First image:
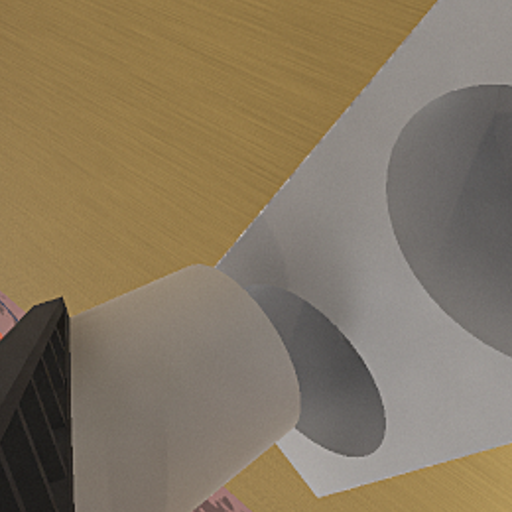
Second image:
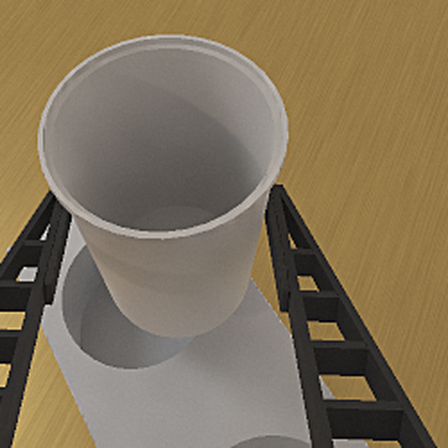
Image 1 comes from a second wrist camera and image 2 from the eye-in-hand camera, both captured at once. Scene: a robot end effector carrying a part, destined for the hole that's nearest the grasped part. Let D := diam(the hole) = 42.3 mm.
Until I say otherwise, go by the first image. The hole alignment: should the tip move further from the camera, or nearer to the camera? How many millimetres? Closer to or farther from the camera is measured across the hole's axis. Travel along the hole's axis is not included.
6.5 mm further

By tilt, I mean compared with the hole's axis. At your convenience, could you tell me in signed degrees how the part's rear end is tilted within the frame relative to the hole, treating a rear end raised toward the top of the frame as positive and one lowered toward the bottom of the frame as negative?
+4°

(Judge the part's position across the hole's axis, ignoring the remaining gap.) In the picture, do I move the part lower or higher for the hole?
Move it lower in the picture.

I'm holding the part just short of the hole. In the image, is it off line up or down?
up
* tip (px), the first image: (233, 351)
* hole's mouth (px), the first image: (302, 372)
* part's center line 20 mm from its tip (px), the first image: (151, 401)
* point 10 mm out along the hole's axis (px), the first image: (267, 399)
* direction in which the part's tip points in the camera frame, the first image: [0.83, -0.48, 0.28]
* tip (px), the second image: (178, 266)
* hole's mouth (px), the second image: (136, 290)
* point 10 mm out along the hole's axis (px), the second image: (129, 274)
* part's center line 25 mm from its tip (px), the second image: (172, 217)
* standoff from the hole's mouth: 12.4 mm
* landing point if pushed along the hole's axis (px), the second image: (183, 286)
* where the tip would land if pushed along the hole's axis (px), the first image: (279, 317)
